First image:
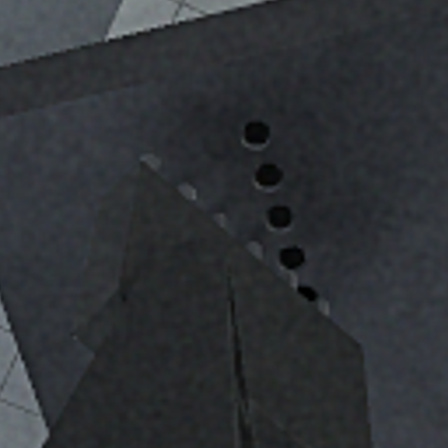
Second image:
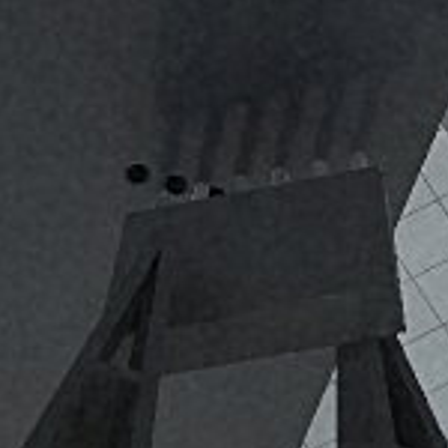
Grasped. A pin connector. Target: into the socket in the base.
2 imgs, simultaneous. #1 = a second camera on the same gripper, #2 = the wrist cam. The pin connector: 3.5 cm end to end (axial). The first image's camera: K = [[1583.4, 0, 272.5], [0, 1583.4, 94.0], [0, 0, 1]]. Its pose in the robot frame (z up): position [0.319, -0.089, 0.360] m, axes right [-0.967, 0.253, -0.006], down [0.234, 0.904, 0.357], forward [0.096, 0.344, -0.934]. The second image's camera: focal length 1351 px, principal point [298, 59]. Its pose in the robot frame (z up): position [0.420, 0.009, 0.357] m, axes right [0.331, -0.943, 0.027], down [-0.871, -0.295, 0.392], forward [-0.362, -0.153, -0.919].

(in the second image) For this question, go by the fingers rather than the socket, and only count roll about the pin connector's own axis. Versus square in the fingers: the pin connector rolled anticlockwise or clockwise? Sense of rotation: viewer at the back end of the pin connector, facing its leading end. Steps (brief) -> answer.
Across its leading end, its midline runs from [158, 198] to [363, 158]
Square in the fingers, that would run from [159, 147] to [359, 209]
So it's rolled about 31° anticlockwise
Answer: anticlockwise

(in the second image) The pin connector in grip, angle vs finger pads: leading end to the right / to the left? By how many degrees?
0°

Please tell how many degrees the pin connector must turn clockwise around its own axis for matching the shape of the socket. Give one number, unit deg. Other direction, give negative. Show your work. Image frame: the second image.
Across its leading end, its midline runs from [158, 198] to [363, 158]
Matched to the socket, that would run from [159, 147] to [359, 209]
So it's rolled about 31° anticlockwise
Answer: +31

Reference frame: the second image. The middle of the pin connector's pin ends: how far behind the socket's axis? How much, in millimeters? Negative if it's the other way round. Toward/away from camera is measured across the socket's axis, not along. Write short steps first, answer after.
The second image: leading end at [260, 178], socket at [232, 203]
The first image: leading end at [236, 235], socket at [285, 238]
Let g be the gap along the axis, d the offset away from the second image's camera, and s the offset to the right in the second image
s ≈ 3.5 mm
In the second image it looks -3.3 mm out along the axis: 0.49 g + 0.87 d - 0.02 s = -3.3
In the first image it looks -0.4 mm out along the axis: 0.44 g - 0.47 d - 0.76 s = -0.4
Solving: g = 0.7 mm, d = -4.1 mm
Answer: -4.1

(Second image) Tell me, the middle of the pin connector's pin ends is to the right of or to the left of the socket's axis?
right

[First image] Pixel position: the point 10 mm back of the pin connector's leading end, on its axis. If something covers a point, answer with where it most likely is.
[234, 281]

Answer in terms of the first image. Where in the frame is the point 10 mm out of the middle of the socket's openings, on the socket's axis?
[285, 281]

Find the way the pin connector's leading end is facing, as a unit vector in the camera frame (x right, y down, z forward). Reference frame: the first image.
[0.00, -0.38, 0.92]

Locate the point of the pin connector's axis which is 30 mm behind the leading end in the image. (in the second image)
[252, 308]

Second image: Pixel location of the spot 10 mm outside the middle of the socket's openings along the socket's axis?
[230, 243]

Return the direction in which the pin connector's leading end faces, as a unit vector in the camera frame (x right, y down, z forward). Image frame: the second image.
[0.00, -0.38, 0.92]

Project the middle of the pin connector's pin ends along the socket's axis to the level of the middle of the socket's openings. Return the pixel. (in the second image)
[260, 175]

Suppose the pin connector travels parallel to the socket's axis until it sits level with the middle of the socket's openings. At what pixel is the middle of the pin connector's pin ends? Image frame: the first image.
[236, 232]

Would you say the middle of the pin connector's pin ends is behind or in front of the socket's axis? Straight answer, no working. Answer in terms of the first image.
in front

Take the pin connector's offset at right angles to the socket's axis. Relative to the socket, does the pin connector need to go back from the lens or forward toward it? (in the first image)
Back from the lens, 0.6 mm.
